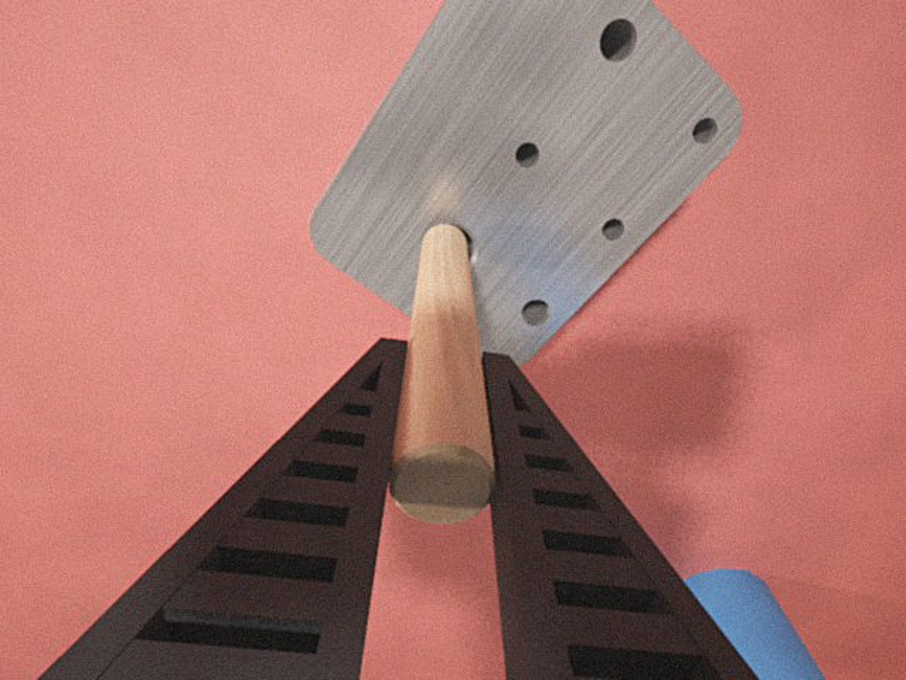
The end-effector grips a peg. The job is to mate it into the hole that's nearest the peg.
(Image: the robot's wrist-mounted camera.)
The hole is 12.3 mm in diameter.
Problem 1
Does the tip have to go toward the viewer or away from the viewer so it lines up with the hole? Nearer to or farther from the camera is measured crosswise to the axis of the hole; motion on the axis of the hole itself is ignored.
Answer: Away

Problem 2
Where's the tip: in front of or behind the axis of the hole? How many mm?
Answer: In front, 3.3 mm

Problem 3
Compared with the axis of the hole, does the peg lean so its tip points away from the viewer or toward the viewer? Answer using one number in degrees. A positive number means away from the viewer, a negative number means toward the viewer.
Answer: 1

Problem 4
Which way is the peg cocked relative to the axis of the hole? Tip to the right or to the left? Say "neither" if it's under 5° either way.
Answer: neither

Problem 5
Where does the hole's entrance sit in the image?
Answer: [452, 250]

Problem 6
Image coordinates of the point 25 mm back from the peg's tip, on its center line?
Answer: [444, 279]

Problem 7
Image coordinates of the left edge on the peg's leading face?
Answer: [425, 245]

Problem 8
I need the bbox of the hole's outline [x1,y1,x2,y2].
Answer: [429, 228, 474, 271]

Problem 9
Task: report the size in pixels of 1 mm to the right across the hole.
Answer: 3.6

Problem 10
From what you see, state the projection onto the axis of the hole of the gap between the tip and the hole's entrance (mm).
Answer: 6.4 mm

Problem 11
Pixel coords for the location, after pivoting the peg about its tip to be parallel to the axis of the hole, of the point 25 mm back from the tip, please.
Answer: [444, 280]

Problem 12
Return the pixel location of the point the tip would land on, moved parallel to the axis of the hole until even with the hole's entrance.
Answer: [444, 238]

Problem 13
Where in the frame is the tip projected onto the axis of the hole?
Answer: [452, 257]
